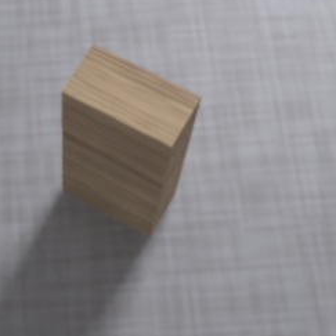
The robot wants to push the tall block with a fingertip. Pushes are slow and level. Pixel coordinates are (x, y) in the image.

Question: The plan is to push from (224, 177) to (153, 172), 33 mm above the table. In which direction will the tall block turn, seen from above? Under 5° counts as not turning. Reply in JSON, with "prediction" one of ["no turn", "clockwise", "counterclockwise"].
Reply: {"prediction": "no turn"}

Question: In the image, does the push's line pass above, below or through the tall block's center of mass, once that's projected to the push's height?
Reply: Through it

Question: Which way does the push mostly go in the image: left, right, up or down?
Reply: left
